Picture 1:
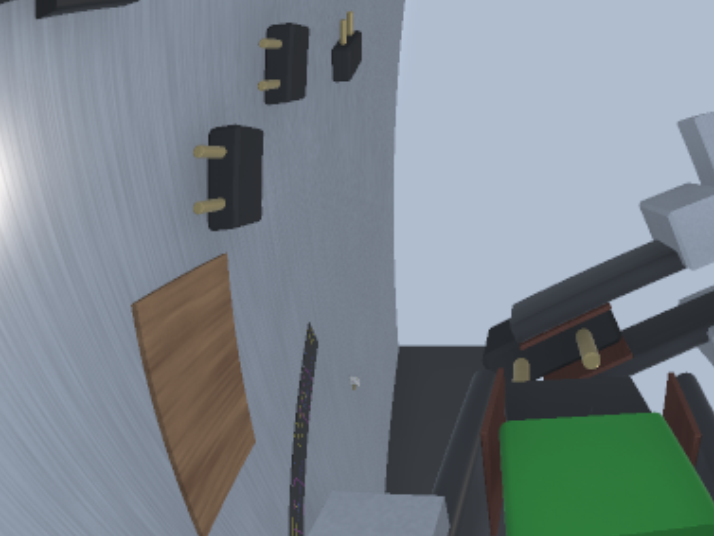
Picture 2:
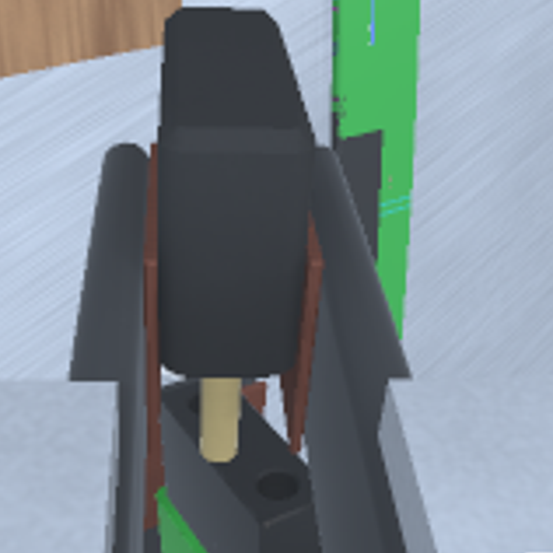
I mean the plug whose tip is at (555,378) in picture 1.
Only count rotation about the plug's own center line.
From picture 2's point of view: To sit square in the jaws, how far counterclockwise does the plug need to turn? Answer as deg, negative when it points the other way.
0.0

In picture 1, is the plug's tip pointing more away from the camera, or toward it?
Toward
